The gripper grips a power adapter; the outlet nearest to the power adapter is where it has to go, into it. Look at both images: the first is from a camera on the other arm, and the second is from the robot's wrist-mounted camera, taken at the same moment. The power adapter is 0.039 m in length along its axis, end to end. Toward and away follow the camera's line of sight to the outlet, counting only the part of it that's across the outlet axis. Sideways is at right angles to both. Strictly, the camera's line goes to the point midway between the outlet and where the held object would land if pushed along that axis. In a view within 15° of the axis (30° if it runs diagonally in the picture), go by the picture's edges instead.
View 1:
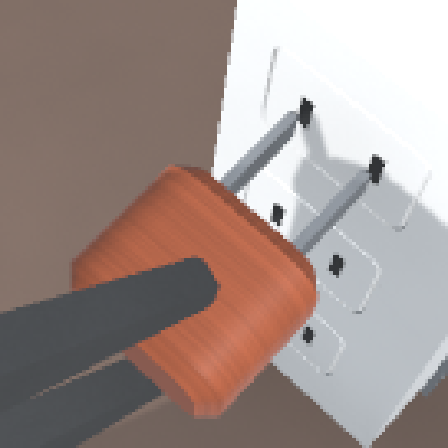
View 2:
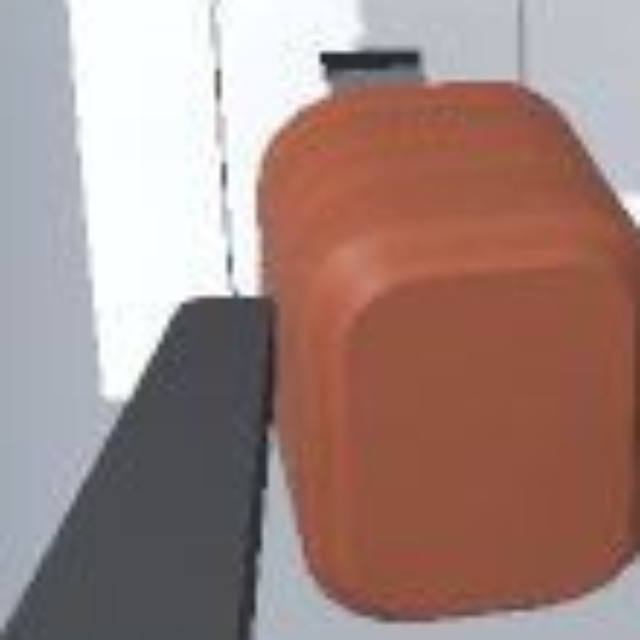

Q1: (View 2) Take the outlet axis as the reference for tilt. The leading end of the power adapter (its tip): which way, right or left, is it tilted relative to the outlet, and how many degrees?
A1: Left, 6°
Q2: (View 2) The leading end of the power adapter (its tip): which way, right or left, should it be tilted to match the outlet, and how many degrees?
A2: Right, 6°
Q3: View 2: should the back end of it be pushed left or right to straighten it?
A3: left
